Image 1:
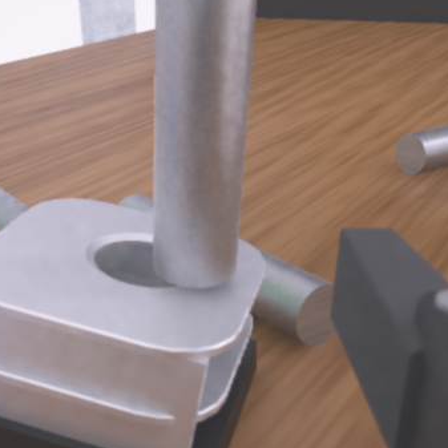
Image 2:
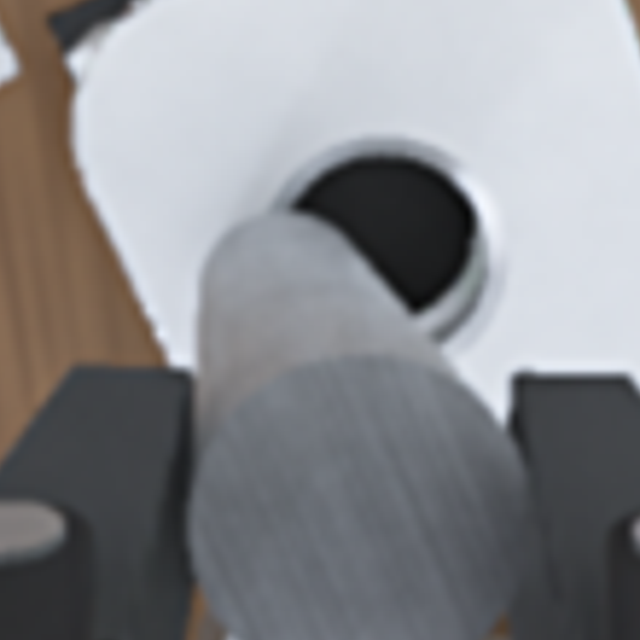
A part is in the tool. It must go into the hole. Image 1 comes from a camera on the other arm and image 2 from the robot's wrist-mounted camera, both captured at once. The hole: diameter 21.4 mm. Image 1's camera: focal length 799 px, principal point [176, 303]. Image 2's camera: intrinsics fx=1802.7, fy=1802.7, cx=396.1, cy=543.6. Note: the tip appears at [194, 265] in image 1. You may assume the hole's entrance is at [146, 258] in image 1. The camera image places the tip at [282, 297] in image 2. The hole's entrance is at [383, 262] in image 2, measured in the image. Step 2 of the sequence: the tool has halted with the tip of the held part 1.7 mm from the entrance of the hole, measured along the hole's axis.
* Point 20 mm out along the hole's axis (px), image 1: [160, 167]
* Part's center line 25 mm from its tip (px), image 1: [199, 149]
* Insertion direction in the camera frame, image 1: [-0.15, 0.87, 0.48]
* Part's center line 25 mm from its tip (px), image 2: [294, 332]
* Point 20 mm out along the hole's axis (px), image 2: [391, 316]
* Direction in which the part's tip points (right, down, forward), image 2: [-0.10, -0.25, 0.96]
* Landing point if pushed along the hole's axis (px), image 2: [282, 293]
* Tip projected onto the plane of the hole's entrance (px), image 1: [193, 273]

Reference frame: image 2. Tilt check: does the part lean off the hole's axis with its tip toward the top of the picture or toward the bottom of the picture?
Down

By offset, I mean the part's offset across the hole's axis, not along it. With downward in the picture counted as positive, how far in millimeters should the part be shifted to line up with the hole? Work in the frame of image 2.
-3.0 mm

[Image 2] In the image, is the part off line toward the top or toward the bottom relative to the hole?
Toward the bottom

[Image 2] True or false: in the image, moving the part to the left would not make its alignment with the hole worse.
False

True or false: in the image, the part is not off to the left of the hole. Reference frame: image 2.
False
